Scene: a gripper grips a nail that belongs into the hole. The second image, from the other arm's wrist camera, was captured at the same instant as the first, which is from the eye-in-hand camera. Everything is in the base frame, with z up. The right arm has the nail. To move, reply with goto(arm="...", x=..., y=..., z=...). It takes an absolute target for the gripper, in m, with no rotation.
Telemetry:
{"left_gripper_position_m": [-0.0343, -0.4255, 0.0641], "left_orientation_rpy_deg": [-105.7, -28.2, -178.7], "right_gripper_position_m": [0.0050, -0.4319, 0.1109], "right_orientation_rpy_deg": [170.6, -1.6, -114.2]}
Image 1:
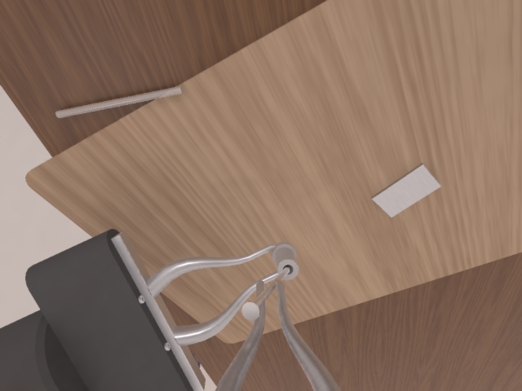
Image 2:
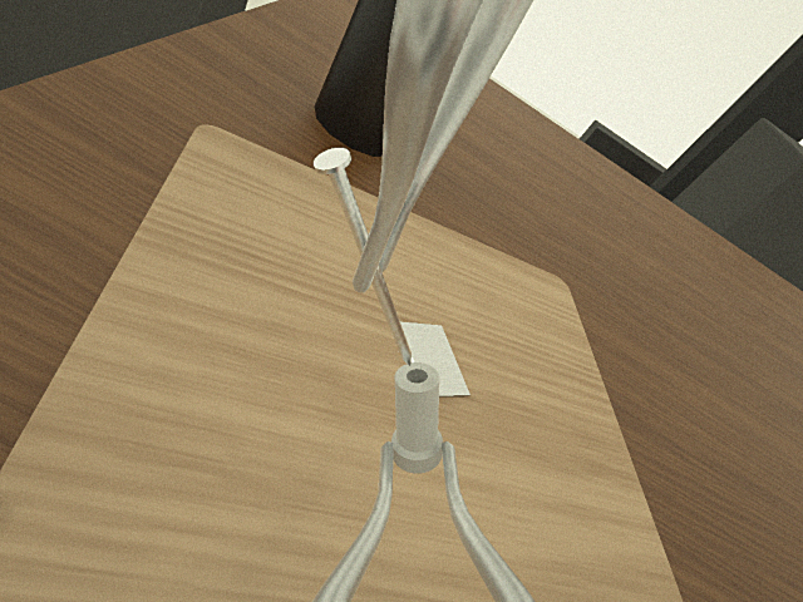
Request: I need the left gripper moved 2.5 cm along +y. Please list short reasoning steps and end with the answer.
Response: Now at [-0.0343, -0.4255, 0.0641]
Move by [0.0000, 0.0250, 0.0000]
x: -0.0343 + 0.0000 = -0.0343
y: -0.4255 + 0.0250 = -0.4005
z: 0.0641 + 0.0000 = 0.0641
=> goto(arm="left", x=-0.0343, y=-0.4005, z=0.0641)

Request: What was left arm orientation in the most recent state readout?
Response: [-105.7, -28.2, -178.7]
